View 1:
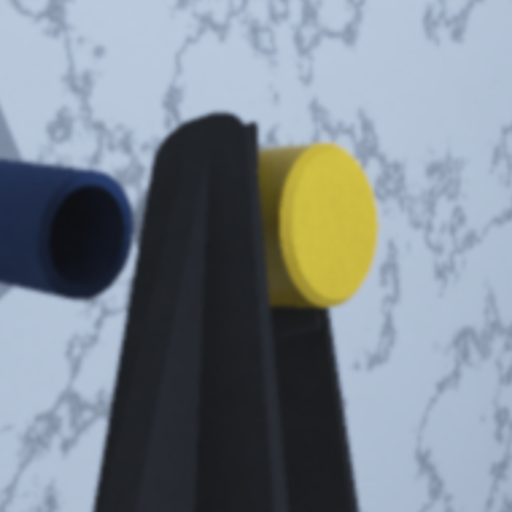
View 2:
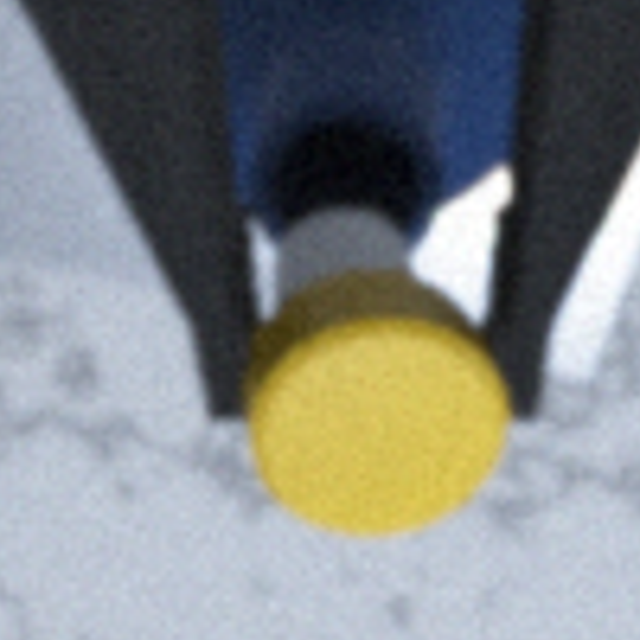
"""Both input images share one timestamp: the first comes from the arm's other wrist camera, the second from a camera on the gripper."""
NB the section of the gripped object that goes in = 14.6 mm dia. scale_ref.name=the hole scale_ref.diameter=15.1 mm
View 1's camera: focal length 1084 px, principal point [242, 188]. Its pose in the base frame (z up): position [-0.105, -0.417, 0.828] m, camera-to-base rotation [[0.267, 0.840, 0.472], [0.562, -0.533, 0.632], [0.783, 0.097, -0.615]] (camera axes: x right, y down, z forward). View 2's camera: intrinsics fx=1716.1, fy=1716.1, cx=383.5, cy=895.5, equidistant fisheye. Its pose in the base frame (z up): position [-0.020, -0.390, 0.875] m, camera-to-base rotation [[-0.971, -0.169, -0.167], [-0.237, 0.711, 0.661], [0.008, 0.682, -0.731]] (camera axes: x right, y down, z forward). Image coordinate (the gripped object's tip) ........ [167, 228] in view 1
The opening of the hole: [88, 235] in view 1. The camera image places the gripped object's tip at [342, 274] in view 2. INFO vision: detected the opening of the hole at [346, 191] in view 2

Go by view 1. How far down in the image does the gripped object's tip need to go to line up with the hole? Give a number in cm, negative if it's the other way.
0.29
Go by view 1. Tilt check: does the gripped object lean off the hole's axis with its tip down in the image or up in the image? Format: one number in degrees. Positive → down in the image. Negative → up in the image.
7
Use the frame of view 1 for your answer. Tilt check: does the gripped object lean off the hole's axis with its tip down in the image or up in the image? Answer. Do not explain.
down
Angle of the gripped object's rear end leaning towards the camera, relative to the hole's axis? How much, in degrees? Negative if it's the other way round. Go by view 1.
3
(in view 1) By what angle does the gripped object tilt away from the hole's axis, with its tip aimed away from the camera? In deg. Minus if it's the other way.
3
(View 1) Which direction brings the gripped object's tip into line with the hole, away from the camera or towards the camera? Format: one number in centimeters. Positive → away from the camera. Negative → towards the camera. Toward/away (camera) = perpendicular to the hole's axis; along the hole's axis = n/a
-0.24
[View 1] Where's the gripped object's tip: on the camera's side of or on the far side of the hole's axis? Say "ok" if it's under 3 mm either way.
ok
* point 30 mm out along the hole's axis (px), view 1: [250, 264]
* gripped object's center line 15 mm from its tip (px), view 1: [249, 226]
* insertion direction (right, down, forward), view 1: [-0.78, -0.10, 0.61]
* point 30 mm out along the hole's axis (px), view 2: [342, 311]
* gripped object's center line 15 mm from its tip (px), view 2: [361, 352]
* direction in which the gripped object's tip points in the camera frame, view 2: [-0.12, -0.73, 0.67]
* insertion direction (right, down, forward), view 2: [-0.01, -0.68, 0.73]
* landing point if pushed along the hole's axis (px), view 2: [344, 226]
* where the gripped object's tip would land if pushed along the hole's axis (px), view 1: [103, 218]
